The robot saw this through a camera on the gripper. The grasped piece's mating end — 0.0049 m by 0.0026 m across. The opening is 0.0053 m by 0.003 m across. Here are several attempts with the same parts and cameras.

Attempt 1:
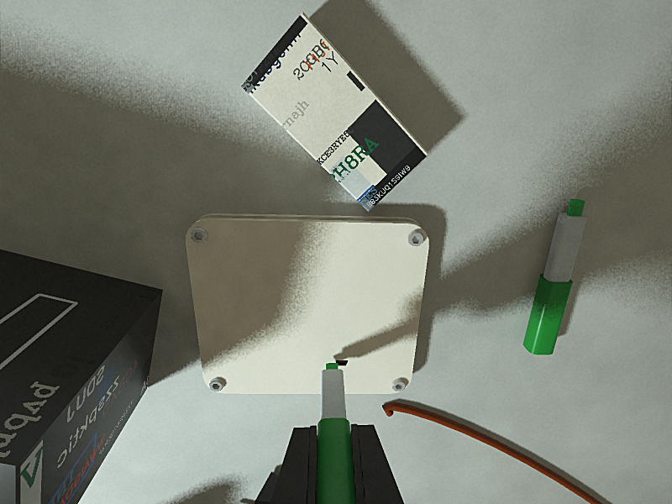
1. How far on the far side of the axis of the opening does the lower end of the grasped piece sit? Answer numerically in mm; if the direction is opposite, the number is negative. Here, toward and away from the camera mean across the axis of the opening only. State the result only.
-1
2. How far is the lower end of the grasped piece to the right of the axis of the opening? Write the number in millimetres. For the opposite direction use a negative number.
-4
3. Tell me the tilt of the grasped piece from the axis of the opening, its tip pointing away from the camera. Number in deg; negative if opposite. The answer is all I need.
0
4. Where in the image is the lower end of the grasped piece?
(331, 365)
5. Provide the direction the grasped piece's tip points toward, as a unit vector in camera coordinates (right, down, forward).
[-0.03, -0.38, 0.92]
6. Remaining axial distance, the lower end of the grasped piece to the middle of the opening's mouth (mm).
3 mm

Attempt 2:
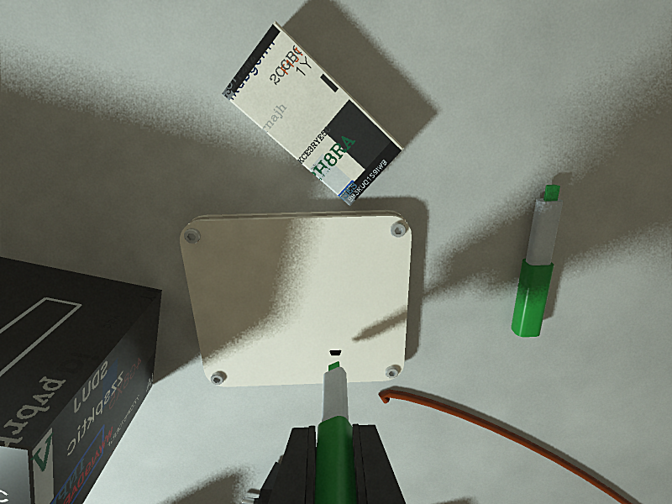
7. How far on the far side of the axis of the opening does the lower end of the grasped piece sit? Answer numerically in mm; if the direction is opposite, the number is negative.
-2
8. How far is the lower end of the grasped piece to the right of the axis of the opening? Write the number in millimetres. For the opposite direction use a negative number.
0
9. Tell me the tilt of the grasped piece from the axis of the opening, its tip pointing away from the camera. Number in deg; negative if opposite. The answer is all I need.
0
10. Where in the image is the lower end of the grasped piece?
(334, 365)
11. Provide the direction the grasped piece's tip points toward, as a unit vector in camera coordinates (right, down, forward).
[-0.01, -0.38, 0.92]
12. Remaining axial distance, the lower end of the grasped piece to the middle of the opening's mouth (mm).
10 mm

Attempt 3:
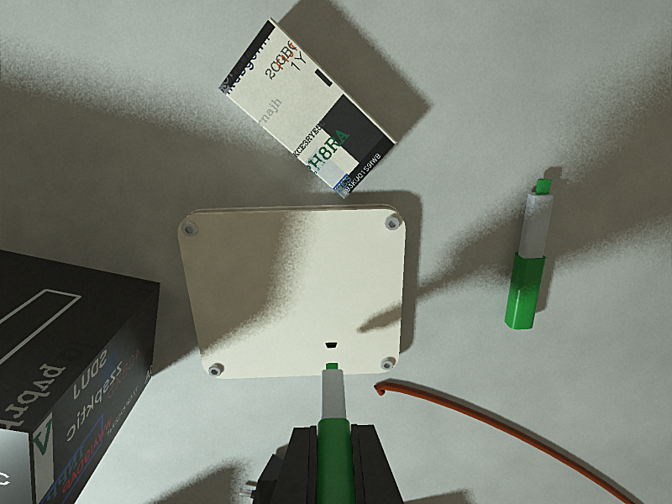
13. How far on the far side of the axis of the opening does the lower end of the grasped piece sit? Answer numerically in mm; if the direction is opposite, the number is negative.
0
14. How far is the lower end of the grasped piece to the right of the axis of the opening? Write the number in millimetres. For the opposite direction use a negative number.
0
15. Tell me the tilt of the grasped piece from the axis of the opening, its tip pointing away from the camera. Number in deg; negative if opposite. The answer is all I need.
0
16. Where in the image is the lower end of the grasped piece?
(331, 365)
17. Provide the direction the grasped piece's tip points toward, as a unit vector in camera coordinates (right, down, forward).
[-0.03, -0.38, 0.92]
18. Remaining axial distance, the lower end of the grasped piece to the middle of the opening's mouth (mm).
14 mm

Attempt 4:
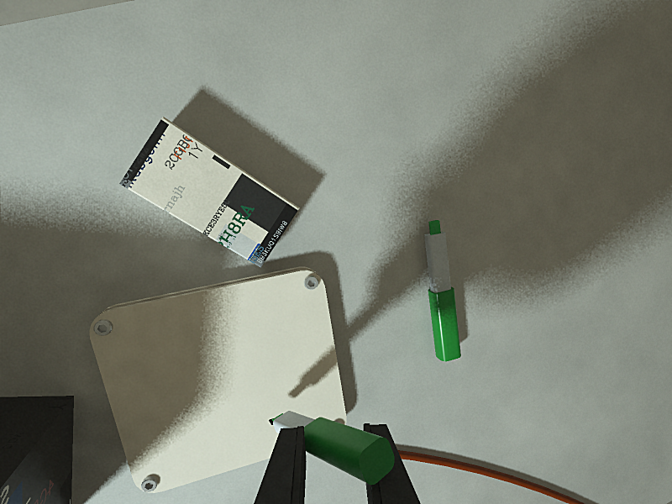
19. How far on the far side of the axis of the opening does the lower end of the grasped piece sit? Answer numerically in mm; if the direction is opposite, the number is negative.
-5
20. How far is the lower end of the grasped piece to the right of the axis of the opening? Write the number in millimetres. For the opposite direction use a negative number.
1
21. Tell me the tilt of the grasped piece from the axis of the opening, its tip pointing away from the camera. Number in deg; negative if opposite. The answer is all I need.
18
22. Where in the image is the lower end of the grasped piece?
(278, 419)
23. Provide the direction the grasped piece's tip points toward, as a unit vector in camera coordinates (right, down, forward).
[-0.52, 0.20, 0.83]
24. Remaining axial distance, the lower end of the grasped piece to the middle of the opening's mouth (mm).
7 mm

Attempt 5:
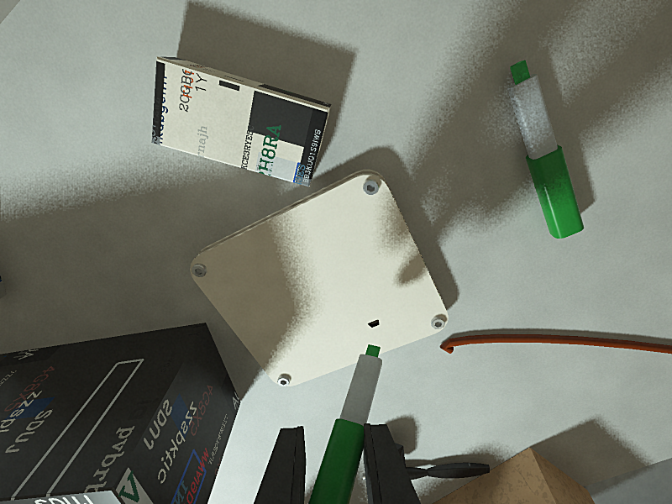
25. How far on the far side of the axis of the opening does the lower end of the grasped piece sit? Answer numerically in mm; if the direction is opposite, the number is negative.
-3
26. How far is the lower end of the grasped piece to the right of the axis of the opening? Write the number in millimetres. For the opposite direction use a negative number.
-1
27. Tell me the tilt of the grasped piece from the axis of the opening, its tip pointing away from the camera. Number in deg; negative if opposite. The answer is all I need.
-15
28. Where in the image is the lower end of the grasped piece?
(374, 347)
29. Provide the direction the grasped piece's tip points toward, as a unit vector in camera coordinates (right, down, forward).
[0.31, -0.65, 0.69]
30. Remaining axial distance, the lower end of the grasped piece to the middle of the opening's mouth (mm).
19 mm
